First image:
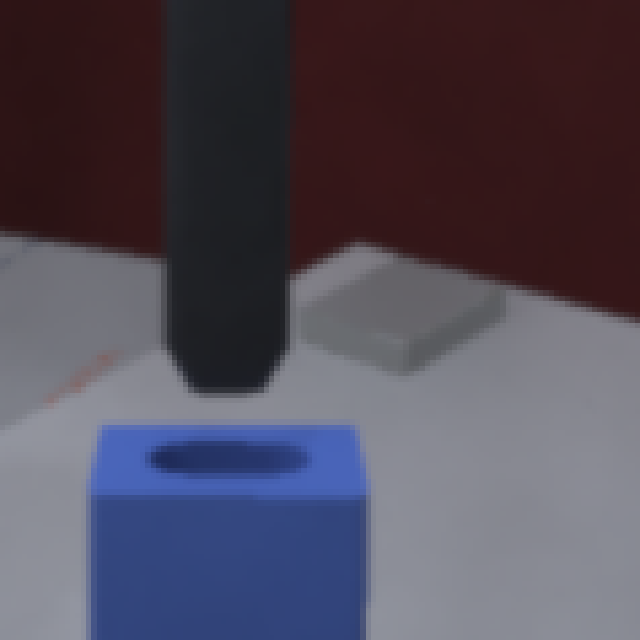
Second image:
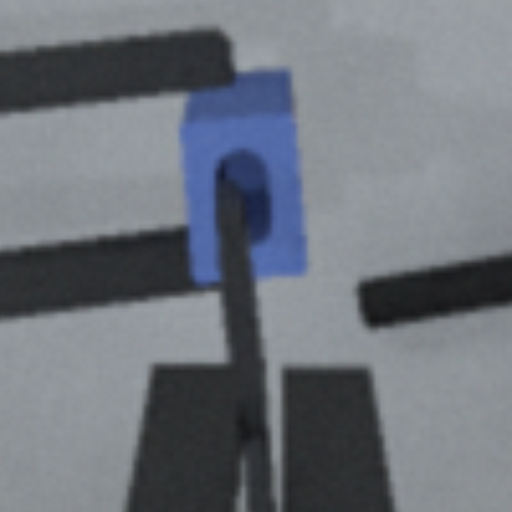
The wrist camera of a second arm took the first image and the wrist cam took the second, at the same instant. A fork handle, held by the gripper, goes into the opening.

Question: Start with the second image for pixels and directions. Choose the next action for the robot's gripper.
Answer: Tilt the fork handle's back end 2.7° left, pivoting on its leading end. Shift the fork handle 1.9 mm right. Then slide it straight in.

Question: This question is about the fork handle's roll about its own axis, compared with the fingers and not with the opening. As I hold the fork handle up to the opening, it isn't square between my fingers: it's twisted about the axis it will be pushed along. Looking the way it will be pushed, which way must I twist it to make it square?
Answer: Clockwise

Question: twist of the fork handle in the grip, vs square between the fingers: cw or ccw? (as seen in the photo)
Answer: ccw
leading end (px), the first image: (227, 389)
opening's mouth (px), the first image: (228, 458)
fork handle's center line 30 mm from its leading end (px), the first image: (228, 65)
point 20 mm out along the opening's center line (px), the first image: (229, 250)
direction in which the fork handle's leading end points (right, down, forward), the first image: [-0.01, 0.99, 0.12]
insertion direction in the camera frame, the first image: [-0.01, 0.99, 0.16]
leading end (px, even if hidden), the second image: (230, 210)
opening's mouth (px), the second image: (243, 198)
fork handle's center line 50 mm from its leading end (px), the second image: (241, 314)
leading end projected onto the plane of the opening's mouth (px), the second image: (231, 198)
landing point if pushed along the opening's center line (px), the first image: (226, 465)
